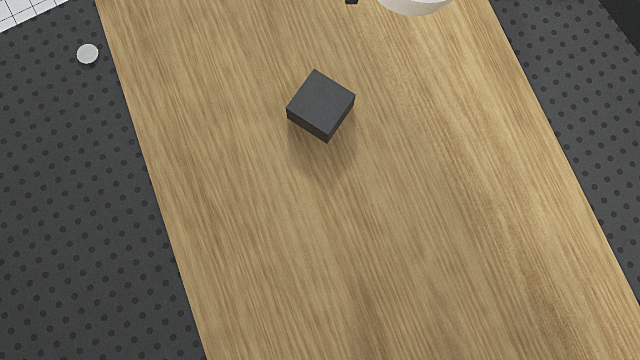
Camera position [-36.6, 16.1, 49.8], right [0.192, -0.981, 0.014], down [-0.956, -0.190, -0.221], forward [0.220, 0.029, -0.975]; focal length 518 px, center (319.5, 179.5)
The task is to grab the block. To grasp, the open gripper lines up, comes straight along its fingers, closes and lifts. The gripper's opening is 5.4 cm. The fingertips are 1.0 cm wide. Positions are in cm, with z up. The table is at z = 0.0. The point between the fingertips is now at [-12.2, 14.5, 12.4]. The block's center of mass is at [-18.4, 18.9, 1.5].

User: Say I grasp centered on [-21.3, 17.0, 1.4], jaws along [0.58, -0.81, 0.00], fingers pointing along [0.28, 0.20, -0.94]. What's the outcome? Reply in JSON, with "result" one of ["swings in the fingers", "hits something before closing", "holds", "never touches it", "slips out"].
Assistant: {"result": "slips out"}
